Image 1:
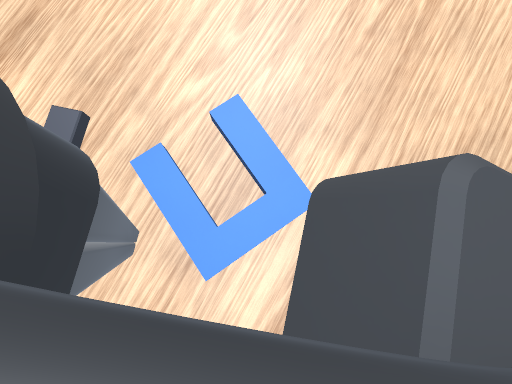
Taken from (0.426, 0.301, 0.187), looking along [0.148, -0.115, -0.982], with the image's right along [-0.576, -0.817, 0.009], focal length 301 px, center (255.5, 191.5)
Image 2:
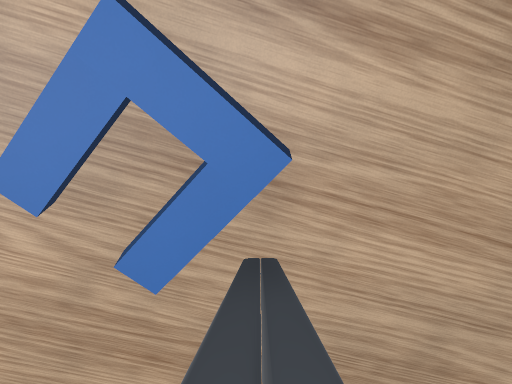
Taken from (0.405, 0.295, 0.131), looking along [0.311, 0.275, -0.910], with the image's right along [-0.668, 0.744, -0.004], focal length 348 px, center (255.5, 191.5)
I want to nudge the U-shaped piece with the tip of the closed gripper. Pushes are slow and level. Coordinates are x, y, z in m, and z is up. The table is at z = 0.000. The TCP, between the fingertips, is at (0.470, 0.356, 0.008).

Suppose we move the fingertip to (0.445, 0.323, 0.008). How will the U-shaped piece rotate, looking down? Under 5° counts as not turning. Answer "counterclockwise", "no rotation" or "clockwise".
counterclockwise

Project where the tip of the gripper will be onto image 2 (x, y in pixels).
(240, 175)

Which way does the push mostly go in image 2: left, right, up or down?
up

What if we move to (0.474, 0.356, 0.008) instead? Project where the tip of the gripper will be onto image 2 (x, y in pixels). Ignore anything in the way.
(254, 267)

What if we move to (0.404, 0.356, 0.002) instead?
(375, 148)

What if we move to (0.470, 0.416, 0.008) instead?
(354, 332)
